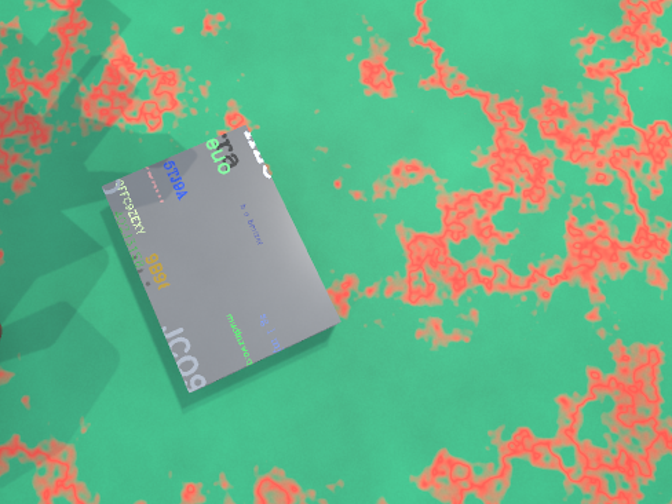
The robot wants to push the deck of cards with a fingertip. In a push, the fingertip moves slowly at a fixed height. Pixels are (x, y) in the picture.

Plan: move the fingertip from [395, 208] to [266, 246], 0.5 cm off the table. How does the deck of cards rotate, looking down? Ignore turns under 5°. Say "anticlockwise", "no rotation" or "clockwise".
no rotation
